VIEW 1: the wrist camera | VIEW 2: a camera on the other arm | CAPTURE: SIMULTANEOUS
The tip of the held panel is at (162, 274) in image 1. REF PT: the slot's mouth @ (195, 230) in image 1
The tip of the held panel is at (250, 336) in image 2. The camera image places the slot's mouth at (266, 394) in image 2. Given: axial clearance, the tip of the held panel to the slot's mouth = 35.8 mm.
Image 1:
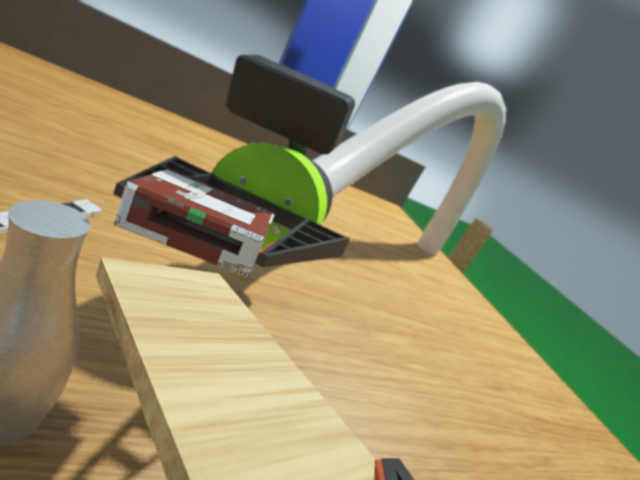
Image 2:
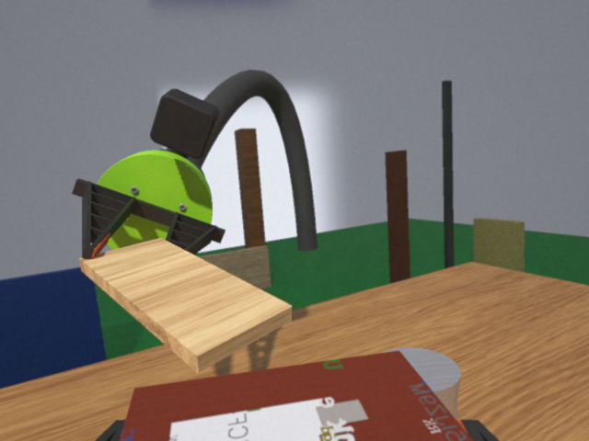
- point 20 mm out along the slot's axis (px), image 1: (181, 243)
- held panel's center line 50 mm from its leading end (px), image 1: (218, 364)
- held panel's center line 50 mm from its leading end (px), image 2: (172, 284)
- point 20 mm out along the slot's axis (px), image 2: (256, 345)
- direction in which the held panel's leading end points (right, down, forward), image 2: [0.73, 0.23, -0.65]
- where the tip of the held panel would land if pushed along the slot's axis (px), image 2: (265, 418)
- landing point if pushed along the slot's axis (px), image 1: (191, 245)
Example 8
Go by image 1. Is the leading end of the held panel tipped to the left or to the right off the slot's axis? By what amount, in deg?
left, 32 deg
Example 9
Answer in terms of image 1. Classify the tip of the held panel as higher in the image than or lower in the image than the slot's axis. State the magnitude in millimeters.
lower, 6.2 mm
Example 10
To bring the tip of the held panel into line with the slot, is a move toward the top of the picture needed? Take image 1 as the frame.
yes
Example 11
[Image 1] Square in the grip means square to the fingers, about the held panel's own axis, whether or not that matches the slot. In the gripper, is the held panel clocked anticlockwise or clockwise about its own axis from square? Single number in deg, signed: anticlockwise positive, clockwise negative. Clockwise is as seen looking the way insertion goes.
-28
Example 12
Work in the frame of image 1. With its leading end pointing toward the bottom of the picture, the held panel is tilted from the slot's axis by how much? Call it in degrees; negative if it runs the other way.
-10
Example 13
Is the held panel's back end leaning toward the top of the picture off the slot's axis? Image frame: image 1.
no
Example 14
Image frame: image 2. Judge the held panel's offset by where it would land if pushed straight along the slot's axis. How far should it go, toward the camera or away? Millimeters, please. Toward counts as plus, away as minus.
+6.6 mm
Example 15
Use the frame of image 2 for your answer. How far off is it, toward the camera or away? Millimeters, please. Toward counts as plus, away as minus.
-6.6 mm
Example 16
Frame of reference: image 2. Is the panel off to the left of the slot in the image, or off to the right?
It's off to the left.
